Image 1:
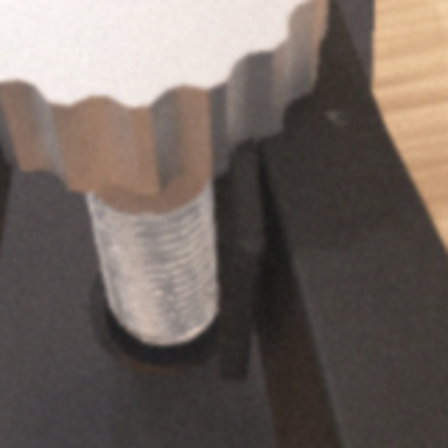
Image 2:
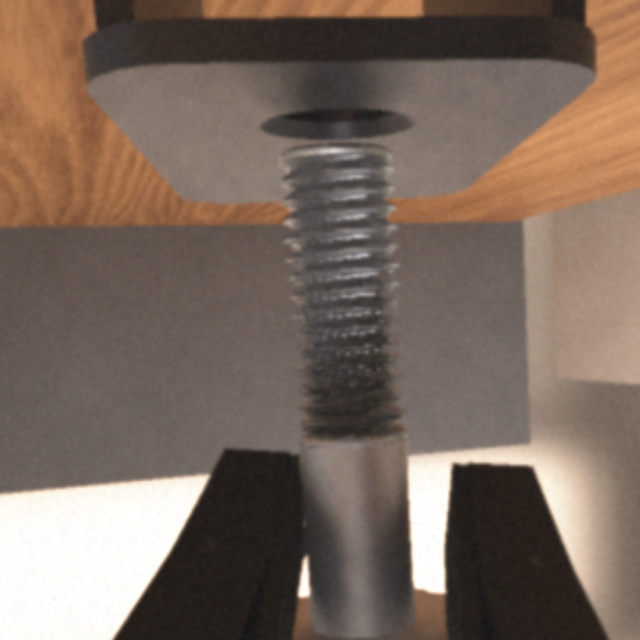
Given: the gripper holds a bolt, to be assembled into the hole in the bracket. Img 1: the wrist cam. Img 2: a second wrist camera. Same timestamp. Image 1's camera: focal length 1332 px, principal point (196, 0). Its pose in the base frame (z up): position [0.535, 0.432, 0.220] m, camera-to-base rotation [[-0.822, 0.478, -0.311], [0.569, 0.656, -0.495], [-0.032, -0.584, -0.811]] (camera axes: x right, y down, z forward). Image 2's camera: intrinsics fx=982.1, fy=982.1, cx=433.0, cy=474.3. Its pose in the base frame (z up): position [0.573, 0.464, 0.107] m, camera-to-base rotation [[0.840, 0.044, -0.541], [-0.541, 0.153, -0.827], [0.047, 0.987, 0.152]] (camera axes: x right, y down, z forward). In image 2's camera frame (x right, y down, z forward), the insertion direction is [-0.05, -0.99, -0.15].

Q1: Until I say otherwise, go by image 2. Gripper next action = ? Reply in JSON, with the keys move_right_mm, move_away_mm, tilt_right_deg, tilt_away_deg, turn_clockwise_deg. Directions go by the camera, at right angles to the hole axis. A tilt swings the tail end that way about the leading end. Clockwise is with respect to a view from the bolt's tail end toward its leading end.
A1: {"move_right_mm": 0.4, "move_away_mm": 0.0, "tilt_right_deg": 0, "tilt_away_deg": 0, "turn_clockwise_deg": 0}

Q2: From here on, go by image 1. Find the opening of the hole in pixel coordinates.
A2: (163, 302)

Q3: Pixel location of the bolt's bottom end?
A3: (165, 292)

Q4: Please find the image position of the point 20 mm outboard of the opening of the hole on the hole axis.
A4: (152, 218)

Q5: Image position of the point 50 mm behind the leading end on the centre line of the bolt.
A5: (131, 22)

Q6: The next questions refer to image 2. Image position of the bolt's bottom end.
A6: (336, 152)

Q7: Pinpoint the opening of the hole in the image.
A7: (338, 125)

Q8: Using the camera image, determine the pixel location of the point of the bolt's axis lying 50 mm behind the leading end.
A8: (363, 622)

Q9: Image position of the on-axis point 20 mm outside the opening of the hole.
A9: (349, 323)

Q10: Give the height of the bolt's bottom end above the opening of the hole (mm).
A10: 3 mm

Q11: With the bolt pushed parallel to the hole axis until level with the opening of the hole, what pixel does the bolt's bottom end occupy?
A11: (334, 125)

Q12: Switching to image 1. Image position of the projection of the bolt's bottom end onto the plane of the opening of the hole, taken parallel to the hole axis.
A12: (166, 302)
